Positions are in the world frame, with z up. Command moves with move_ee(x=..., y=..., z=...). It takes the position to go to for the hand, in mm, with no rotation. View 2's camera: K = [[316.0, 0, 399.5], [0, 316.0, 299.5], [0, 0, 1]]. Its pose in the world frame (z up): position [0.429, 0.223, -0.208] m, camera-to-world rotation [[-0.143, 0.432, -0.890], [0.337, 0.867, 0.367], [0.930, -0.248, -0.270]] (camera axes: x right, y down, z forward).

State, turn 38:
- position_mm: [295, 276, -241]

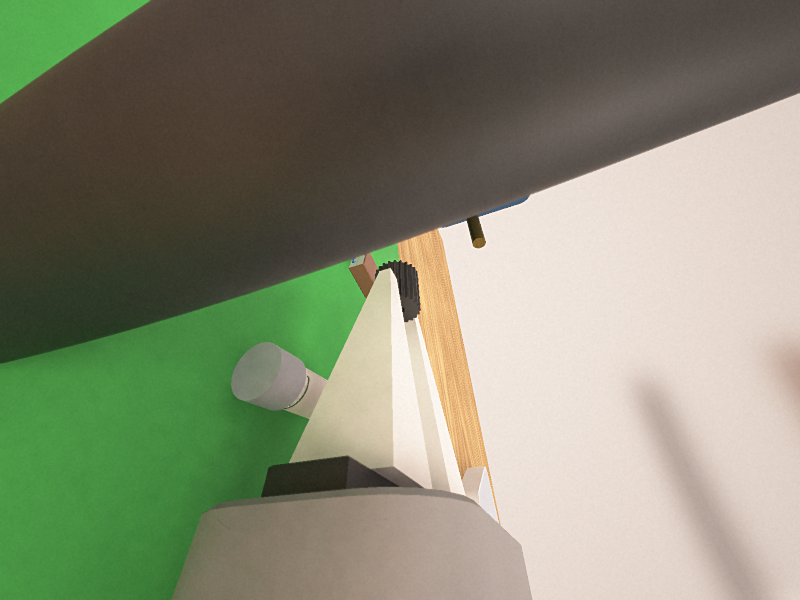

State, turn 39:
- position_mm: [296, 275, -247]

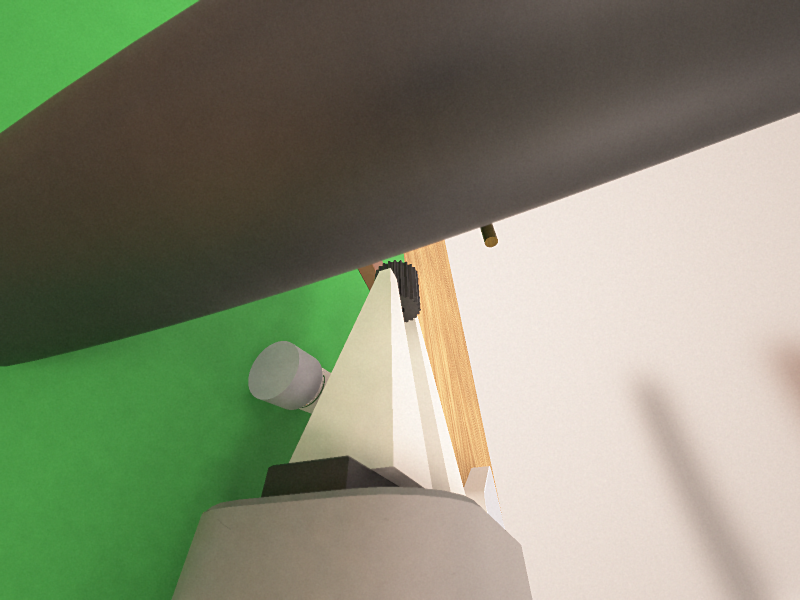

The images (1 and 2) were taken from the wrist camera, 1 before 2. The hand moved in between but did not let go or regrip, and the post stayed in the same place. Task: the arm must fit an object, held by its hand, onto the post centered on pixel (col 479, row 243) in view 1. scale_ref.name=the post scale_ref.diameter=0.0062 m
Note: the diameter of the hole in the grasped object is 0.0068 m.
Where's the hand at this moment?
[296, 275, -247]
